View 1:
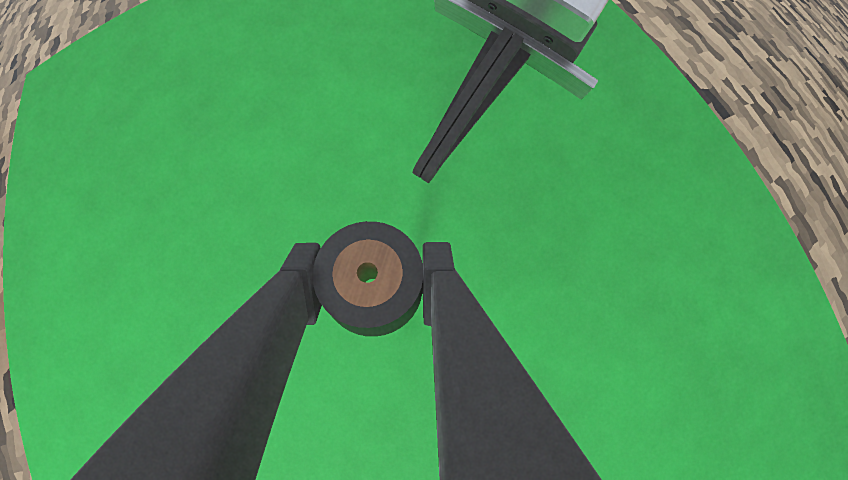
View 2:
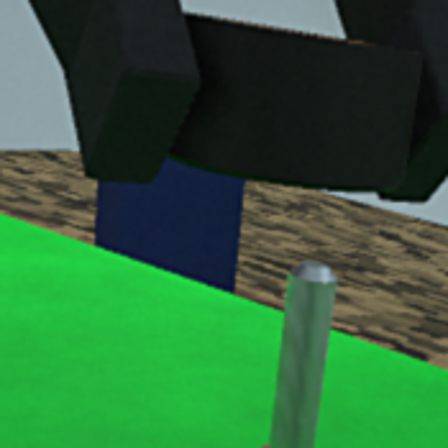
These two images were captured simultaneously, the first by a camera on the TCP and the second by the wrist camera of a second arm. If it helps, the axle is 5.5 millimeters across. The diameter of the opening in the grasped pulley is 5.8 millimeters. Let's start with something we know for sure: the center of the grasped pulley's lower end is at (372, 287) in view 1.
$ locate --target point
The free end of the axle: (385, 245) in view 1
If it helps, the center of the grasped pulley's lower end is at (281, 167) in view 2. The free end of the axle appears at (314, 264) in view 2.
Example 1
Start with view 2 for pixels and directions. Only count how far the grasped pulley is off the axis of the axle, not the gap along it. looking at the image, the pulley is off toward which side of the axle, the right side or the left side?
the left side

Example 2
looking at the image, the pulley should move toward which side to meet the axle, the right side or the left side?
the right side

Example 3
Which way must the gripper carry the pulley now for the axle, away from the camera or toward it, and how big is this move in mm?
Toward the camera, 16 mm.
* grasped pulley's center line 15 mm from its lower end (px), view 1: (367, 273)
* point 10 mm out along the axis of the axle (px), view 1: (382, 233)
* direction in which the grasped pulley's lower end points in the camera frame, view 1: [-0.01, 0.37, 0.93]
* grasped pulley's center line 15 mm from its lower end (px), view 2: (295, 39)
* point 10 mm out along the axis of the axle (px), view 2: (326, 174)
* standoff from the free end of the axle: 8 mm
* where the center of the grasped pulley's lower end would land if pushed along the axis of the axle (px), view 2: (274, 230)
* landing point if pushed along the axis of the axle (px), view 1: (375, 294)

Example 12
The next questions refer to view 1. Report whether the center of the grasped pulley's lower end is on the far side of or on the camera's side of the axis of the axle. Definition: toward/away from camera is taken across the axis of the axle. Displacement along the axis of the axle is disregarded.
camera's side

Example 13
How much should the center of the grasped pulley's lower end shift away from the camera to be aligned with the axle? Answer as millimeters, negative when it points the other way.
16

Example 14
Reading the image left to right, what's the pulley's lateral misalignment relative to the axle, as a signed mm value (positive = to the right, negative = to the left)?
-7 mm

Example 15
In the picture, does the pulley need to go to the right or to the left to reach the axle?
It needs to go to the right.
